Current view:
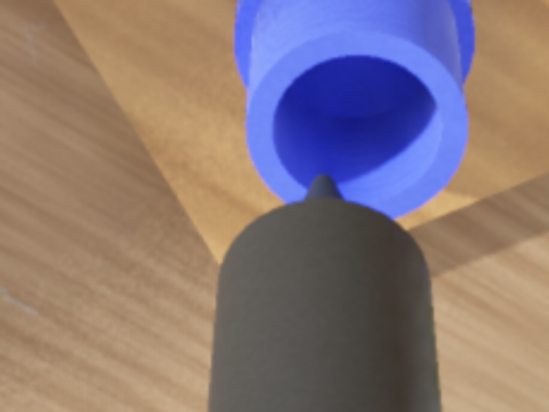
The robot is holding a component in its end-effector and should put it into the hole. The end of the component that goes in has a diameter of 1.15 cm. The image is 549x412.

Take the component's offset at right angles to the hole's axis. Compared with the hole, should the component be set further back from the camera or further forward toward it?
Further forward
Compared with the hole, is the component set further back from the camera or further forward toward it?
Further back
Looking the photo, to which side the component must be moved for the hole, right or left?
Right
